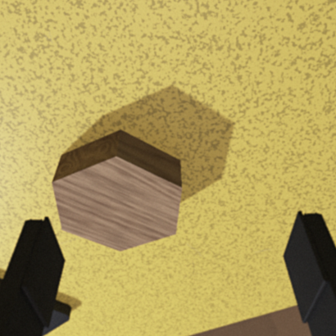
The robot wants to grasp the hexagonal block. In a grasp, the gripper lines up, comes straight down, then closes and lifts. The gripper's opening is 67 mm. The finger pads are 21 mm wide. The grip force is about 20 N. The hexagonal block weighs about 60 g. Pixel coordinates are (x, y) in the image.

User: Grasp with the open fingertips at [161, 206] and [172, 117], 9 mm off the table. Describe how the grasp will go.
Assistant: A finger hits the hexagonal block on the way in.
